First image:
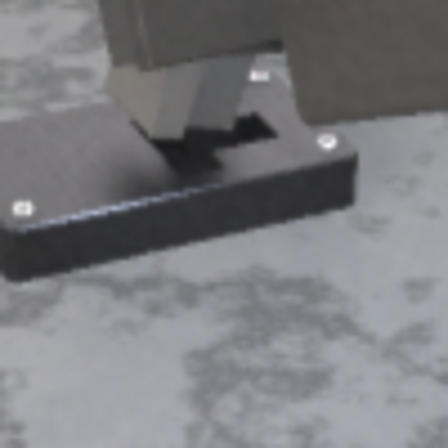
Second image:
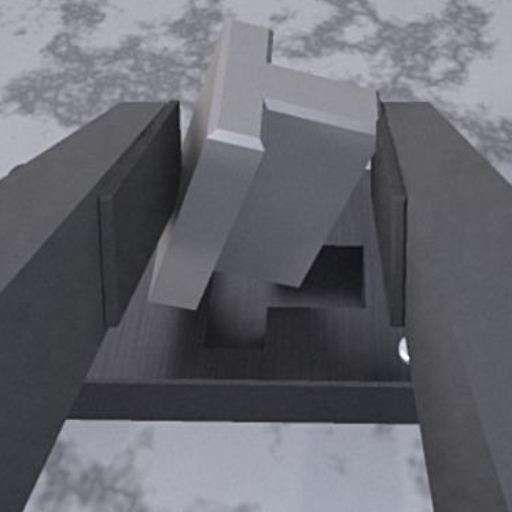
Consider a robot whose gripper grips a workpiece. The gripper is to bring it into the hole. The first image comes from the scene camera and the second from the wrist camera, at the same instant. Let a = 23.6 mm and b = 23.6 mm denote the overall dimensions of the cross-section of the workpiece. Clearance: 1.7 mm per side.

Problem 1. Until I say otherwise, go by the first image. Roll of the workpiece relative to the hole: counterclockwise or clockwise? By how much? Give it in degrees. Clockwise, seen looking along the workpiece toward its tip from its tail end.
0.3° counterclockwise

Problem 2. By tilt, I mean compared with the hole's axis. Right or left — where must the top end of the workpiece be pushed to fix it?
It must be pushed to the left.

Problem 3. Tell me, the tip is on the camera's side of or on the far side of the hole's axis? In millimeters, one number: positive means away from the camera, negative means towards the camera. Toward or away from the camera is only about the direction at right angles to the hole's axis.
-4.3

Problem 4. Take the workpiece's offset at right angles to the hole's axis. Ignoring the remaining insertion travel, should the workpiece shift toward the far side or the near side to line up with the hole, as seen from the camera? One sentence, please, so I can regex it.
It should shift toward the far side.

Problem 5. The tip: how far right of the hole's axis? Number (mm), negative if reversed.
-8.1

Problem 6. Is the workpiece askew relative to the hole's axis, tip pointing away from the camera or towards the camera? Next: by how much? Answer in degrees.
8.7° towards

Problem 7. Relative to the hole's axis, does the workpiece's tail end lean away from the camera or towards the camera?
Away
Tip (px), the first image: (173, 119)
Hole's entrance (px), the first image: (211, 136)
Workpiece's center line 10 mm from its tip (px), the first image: (187, 76)
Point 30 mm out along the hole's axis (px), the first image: (215, 9)
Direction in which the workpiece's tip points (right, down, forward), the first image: [-0.29, 0.89, 0.36]
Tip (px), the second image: (229, 253)
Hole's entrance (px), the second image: (285, 274)
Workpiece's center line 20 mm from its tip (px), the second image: (263, 177)
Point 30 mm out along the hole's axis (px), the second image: (282, 156)
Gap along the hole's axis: 6.2 mm
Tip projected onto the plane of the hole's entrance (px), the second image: (231, 275)
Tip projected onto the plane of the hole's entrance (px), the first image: (173, 145)
